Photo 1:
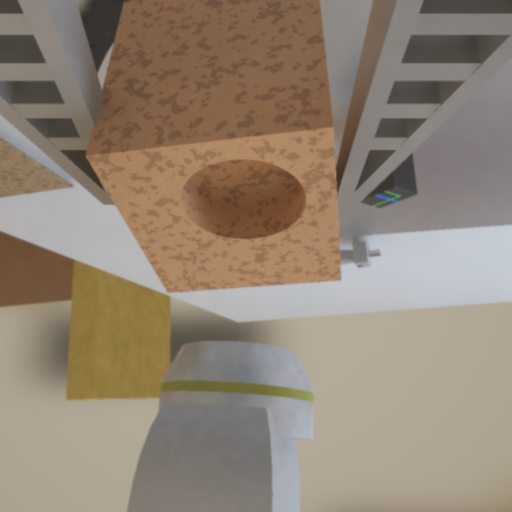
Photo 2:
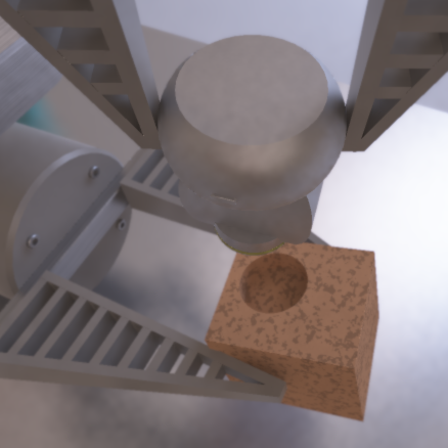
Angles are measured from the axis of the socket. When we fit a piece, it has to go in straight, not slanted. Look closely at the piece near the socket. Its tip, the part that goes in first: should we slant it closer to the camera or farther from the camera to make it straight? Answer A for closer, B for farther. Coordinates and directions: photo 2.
A
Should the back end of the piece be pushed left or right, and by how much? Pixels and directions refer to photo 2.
Left, 9°
